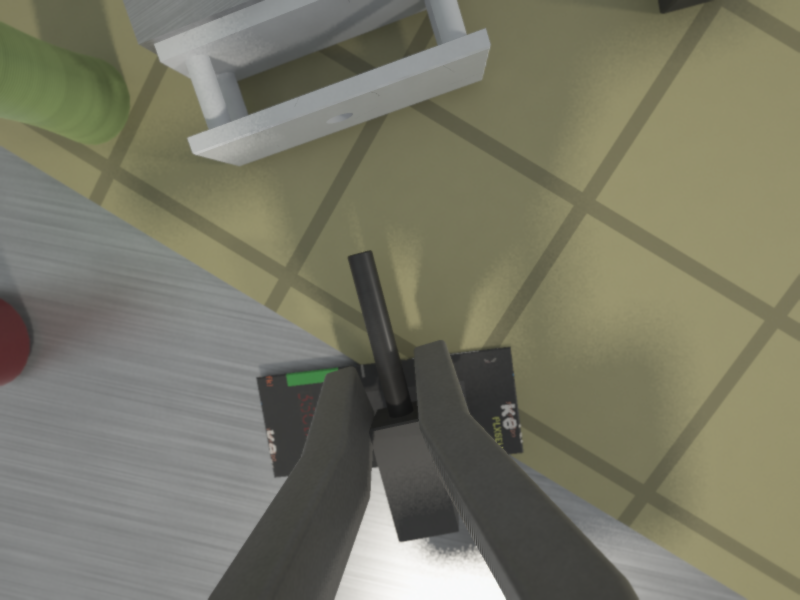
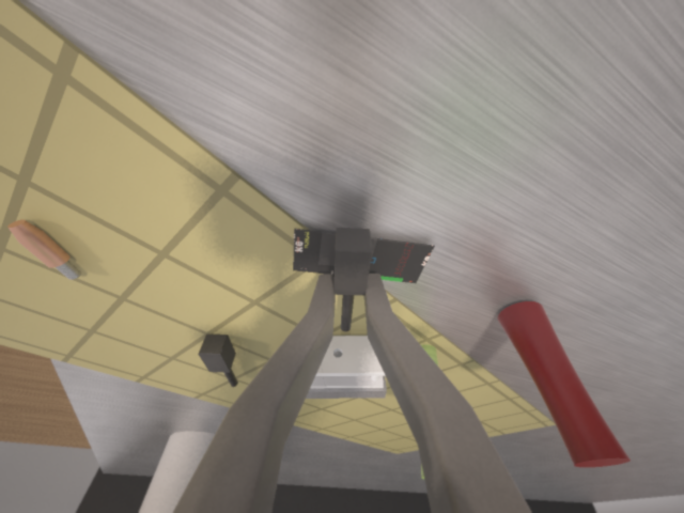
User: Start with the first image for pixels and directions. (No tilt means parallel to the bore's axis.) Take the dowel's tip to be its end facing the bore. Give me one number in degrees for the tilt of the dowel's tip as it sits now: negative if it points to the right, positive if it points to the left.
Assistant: -3°
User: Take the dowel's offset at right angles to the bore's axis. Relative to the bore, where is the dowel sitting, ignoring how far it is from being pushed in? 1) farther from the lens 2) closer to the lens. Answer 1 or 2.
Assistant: 1
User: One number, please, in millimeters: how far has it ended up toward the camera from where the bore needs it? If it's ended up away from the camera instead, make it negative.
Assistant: -1.4 mm
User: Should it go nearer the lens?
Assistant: Yes
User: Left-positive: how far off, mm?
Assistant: 5.1 mm
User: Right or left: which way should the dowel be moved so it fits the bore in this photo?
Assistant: right
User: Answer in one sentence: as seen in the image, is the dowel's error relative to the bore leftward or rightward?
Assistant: Its error is leftward.
